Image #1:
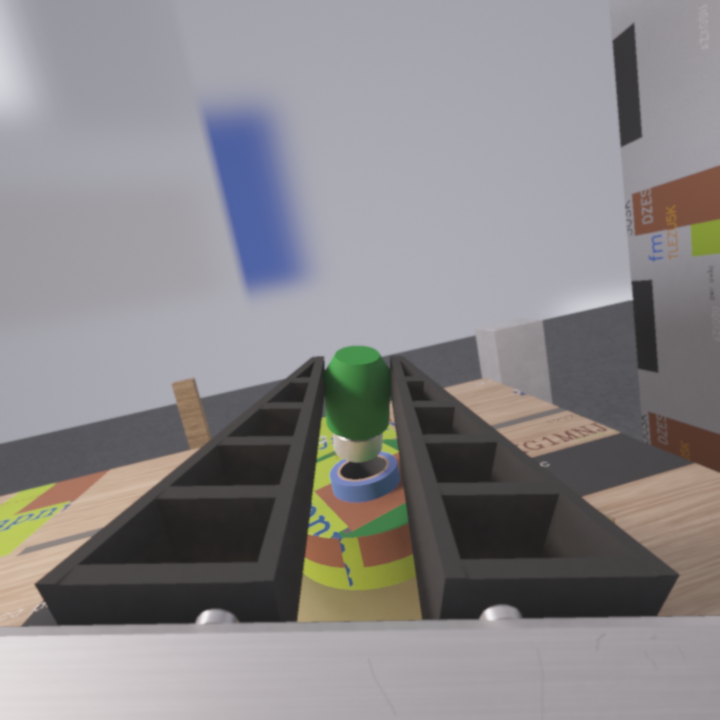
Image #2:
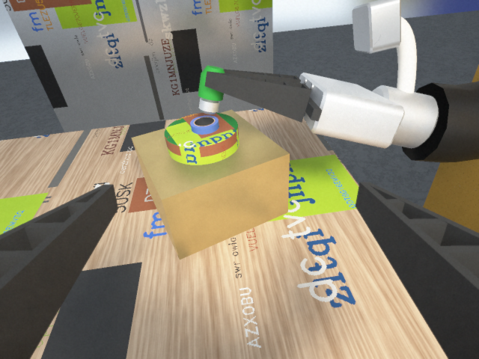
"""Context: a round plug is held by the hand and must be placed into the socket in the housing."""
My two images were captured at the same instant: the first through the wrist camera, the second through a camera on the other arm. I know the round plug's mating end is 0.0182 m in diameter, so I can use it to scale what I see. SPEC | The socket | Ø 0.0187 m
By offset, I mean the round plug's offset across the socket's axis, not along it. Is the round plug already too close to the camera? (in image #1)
Yes
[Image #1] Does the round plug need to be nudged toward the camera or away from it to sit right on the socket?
Away from it
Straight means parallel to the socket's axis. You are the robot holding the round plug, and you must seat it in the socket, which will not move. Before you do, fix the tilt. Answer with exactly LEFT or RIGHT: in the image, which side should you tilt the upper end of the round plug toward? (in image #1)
LEFT
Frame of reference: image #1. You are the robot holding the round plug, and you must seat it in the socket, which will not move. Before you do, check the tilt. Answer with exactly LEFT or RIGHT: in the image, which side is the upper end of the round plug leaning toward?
RIGHT
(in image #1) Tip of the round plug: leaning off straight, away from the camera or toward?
Away
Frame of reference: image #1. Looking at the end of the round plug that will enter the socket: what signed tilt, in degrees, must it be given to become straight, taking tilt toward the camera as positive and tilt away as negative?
17°
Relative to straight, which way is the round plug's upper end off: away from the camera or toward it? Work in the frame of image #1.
Its upper end is off toward the camera.
